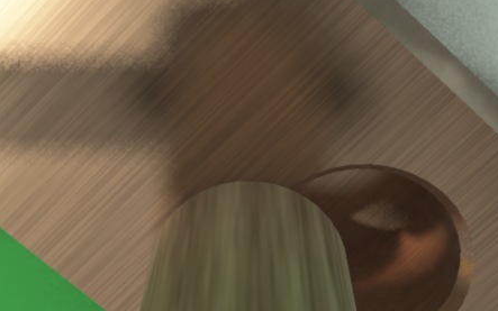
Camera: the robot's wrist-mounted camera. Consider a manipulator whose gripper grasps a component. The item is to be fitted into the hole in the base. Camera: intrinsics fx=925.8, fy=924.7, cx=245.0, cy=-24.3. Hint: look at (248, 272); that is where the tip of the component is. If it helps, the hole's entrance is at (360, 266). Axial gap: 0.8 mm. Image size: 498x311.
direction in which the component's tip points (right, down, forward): [0.01, -0.22, 0.98]
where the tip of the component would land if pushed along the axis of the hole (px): (248, 268)
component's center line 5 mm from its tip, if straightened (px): (248, 300)
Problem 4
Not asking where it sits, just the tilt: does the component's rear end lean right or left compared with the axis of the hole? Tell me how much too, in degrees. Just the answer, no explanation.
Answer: 0.0°
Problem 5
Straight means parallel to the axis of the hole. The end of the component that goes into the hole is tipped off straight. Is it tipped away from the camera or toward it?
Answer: away
